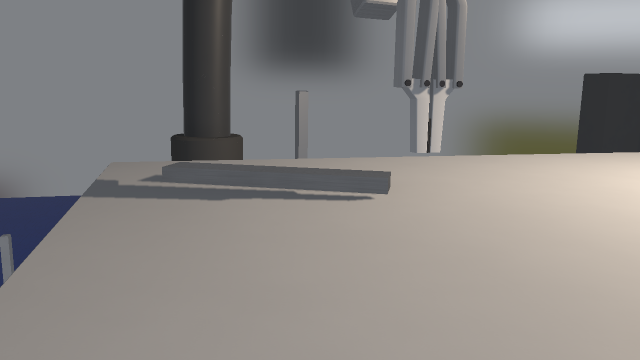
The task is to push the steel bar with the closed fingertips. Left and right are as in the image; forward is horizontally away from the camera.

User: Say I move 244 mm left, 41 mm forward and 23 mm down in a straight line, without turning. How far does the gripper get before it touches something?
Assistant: All the way
